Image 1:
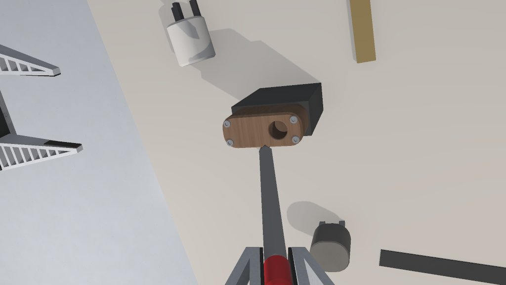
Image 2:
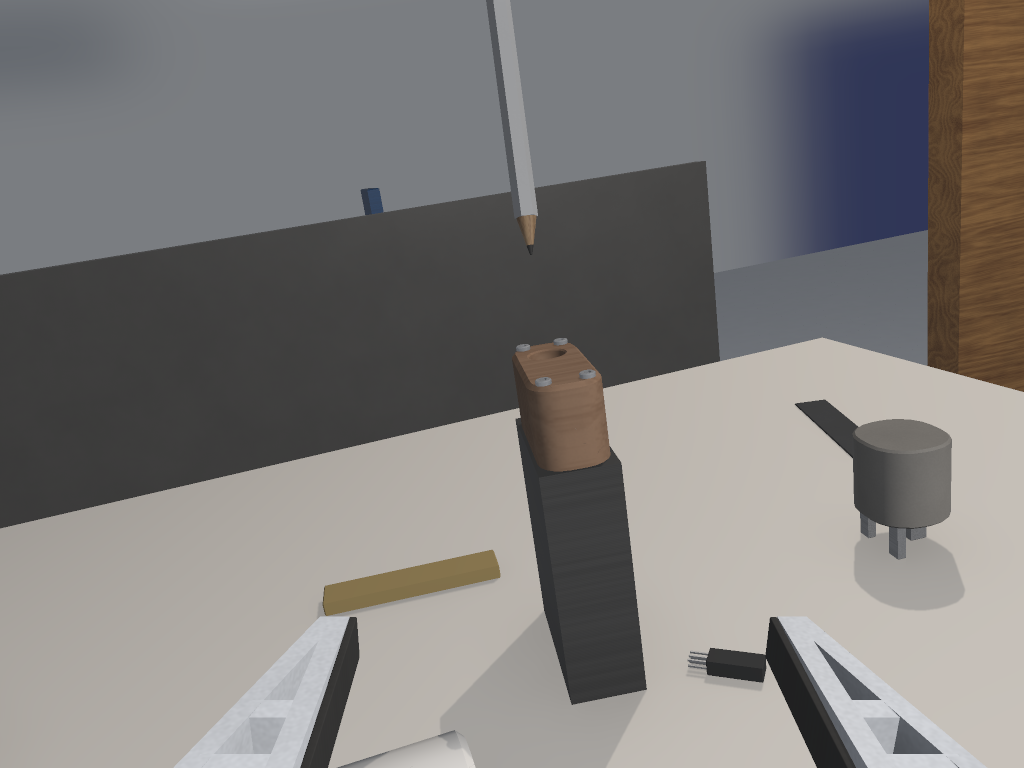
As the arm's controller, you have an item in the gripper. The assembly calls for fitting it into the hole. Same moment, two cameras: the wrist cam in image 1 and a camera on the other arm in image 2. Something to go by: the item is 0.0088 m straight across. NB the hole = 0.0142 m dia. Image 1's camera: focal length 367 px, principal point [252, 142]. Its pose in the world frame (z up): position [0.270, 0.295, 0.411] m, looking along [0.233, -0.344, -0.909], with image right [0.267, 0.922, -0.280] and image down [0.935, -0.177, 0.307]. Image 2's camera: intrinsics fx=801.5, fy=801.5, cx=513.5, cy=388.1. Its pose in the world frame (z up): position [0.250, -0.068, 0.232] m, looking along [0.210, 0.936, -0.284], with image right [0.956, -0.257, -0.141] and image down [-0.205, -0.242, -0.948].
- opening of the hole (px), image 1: [277, 130]
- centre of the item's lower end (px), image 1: [265, 145]
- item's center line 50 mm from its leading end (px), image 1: [268, 177]
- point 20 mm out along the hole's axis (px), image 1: [271, 138]
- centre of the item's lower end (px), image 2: [531, 254]
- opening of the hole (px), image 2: [546, 353]
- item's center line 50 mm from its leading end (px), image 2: [513, 120]
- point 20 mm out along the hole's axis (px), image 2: [539, 302]
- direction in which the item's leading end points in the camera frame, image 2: [0.13, 0.99, 0.00]
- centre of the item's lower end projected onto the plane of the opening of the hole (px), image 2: [544, 354]
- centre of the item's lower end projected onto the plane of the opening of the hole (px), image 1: [278, 129]

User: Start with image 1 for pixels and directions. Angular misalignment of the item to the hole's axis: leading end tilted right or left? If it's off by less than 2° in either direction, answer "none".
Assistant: left

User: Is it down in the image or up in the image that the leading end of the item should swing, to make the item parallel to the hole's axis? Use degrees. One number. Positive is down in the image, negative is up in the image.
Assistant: 0
